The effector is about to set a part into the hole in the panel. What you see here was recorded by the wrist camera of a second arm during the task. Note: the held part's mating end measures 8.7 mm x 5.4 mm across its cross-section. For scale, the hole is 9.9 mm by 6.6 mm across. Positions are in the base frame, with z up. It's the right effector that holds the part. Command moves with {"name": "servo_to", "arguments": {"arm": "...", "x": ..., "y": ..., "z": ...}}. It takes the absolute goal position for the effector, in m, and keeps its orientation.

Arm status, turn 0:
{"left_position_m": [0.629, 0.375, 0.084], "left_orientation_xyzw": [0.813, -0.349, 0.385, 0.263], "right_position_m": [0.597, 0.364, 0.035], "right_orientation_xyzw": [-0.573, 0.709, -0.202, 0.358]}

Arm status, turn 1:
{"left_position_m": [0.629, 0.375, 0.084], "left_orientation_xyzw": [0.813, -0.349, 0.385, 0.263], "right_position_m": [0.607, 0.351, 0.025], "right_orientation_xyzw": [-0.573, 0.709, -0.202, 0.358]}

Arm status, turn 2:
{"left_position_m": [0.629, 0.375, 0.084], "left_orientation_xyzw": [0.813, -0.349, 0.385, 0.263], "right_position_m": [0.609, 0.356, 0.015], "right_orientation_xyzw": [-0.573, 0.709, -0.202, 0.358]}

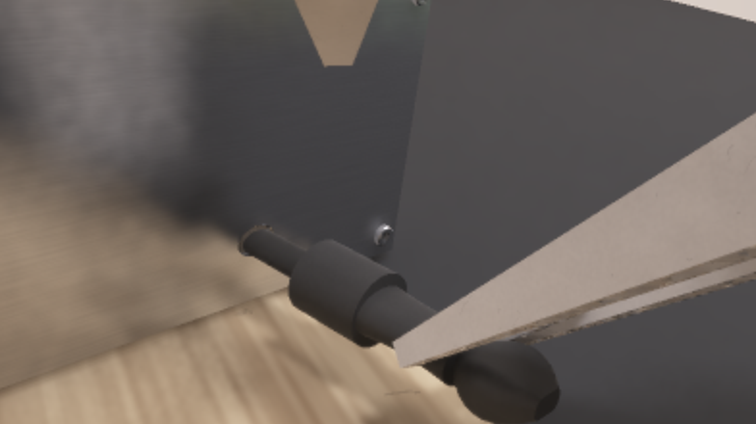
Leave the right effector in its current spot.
{"name": "servo_to", "arguments": {"arm": "right", "x": 0.609, "y": 0.356, "z": 0.015}}
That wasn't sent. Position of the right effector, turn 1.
[0.607, 0.351, 0.025]
